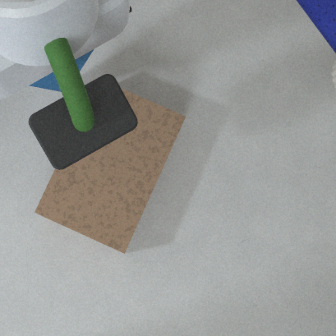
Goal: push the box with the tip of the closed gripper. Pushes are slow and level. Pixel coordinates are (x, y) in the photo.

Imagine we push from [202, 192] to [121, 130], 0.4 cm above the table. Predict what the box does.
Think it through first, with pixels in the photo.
In the photo, it goes mostly left.
The center of mass is at [111, 167].
The push's line passes above the center of mass.
Pushing left, above the center of mass, turns it counterclockwise.
Answer: It slides, and turns counterclockwise by about 40° (seen from above).
